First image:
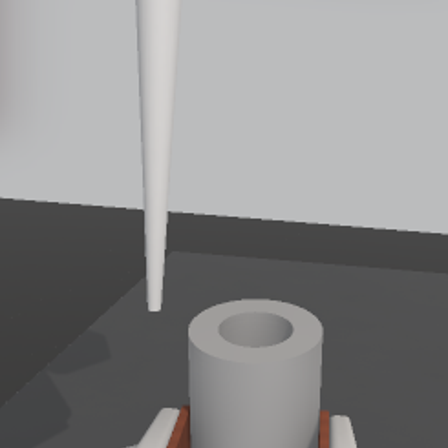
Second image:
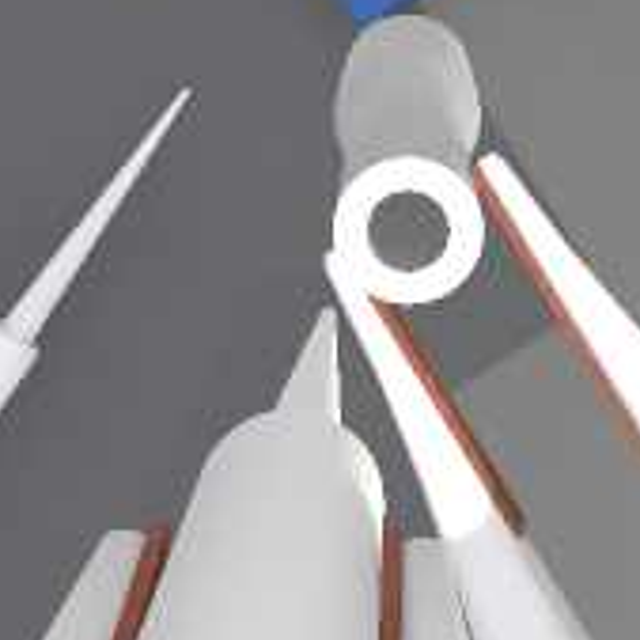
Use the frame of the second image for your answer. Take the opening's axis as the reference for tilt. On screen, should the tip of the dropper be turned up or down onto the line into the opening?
up

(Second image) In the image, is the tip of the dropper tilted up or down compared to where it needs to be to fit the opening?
down

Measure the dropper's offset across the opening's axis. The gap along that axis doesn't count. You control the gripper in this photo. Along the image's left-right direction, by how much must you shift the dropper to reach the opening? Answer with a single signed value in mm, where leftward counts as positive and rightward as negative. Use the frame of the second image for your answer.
-7.1 mm

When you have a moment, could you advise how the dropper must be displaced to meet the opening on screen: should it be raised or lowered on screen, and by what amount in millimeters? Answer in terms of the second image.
Raised, 6.9 mm
